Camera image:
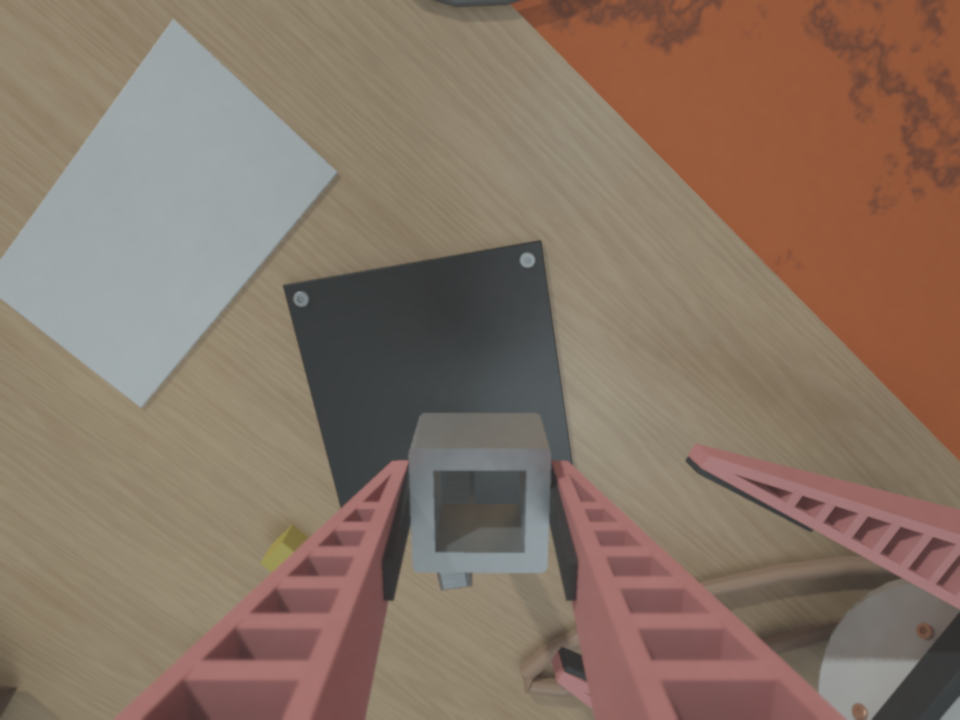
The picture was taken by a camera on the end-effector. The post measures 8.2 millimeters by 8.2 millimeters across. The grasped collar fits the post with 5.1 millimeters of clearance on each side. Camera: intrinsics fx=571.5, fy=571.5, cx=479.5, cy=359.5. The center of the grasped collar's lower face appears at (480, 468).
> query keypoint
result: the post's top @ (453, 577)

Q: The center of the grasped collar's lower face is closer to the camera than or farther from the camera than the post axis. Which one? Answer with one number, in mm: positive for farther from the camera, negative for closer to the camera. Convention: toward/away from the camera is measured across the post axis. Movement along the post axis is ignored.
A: -31

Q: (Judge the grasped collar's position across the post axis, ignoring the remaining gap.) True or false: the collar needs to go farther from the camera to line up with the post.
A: True

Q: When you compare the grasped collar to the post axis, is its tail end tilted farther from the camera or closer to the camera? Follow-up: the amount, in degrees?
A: 0 degrees

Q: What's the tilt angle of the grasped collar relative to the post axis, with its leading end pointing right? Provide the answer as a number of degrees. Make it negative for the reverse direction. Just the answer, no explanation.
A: 0

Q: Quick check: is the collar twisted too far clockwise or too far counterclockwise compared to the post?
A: clockwise

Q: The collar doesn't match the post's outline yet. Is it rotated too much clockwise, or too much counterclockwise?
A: It's rotated too much clockwise.

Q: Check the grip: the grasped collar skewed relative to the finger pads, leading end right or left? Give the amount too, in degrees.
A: 0 degrees

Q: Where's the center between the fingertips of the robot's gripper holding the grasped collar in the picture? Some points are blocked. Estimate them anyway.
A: (480, 476)

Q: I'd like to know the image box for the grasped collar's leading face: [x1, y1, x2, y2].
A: [419, 412, 541, 521]

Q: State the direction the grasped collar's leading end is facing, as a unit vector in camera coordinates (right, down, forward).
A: [0.00, -0.26, 0.97]

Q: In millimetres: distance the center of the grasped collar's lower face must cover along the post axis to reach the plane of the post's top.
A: 1 mm

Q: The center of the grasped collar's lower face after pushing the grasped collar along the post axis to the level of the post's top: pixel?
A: (480, 466)

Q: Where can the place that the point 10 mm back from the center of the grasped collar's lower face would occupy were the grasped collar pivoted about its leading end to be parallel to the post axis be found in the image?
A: (480, 488)
